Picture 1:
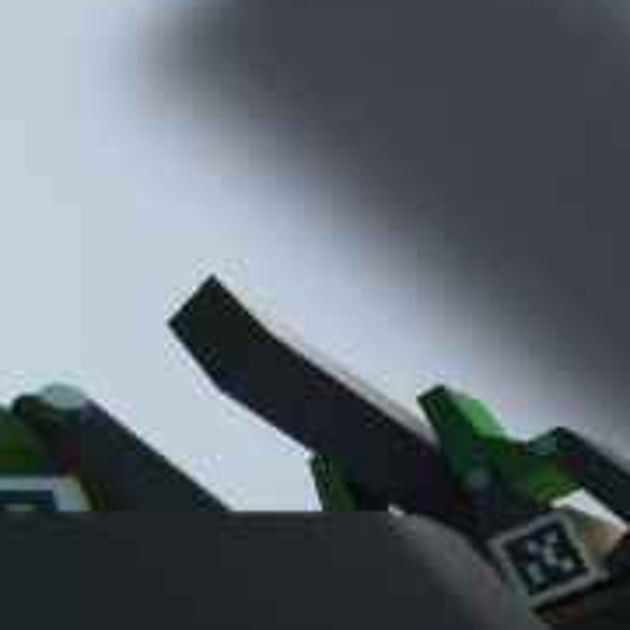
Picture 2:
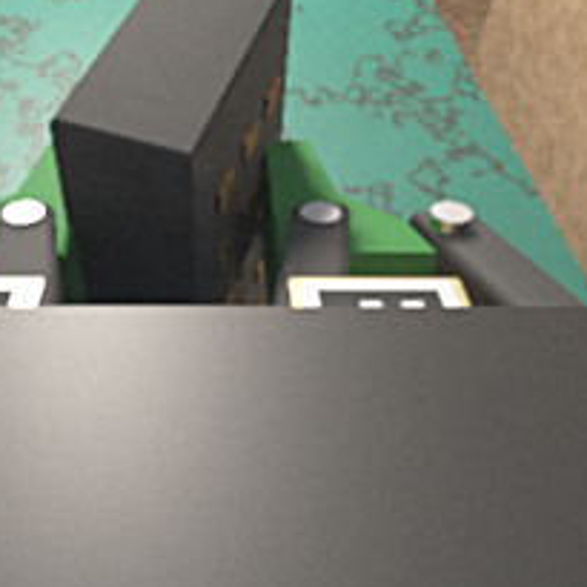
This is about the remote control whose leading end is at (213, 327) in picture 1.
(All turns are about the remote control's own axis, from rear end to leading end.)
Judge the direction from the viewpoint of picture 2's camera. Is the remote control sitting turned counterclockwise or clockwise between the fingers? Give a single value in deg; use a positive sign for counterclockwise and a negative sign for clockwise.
-20.3
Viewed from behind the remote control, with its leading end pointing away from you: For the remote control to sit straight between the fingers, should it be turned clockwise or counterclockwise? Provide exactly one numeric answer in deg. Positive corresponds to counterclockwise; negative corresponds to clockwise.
20.3
